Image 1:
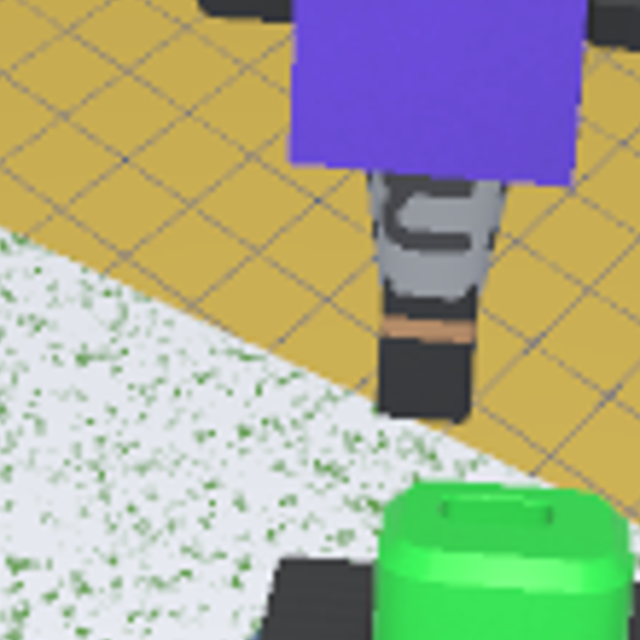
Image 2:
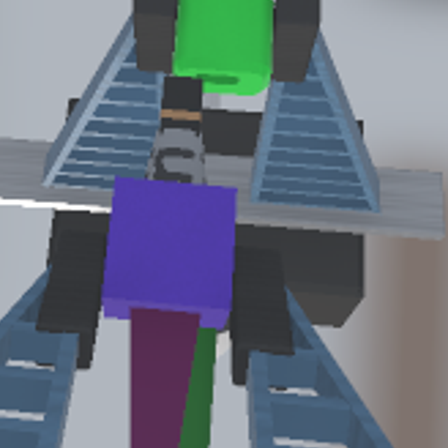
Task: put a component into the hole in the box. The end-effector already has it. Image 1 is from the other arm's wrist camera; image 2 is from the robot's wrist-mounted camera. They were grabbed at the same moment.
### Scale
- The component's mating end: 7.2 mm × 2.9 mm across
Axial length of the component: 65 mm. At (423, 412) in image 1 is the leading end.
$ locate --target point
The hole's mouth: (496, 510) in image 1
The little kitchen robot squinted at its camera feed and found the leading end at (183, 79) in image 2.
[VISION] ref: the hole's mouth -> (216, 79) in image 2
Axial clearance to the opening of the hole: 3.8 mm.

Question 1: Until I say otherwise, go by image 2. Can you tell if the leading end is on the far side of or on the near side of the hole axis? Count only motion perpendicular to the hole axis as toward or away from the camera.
near side

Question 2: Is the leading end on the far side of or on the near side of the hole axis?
near side

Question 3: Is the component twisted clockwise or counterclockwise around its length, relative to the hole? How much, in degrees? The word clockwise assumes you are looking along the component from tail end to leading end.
Hard to tell from this view: somewhere between 17.0° clockwise and 12.0° counterclockwise. I'd look again from closer, or from another side.

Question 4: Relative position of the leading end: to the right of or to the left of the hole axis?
left

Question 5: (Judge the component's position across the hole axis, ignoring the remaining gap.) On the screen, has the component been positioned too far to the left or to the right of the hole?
It has been positioned too far to the left.

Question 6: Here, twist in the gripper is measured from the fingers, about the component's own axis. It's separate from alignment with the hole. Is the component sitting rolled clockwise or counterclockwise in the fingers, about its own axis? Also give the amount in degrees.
Hard to tell from this view: probably between 25.0° clockwise and 4.0° counterclockwise. A closer look or another angle would help.
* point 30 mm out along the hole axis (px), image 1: (524, 118)
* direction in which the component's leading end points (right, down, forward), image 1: [-0.06, 0.97, 0.25]
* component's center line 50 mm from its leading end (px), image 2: (159, 371)
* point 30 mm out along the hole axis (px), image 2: (206, 237)
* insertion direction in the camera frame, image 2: [0.09, -0.88, 0.47]
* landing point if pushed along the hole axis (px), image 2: (185, 60)
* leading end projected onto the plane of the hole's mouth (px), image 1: (420, 457)
